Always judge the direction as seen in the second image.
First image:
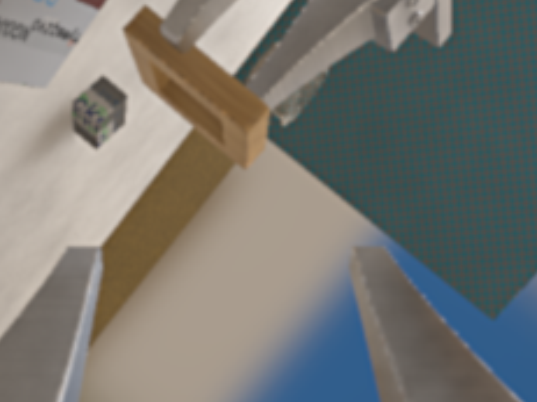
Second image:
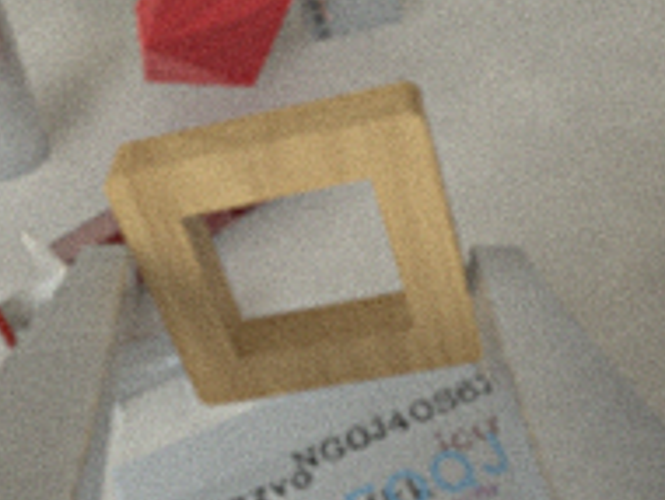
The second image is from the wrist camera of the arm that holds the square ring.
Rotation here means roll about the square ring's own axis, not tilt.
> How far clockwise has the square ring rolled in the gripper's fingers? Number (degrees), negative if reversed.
-17
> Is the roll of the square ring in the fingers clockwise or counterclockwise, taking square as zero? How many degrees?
17° counterclockwise
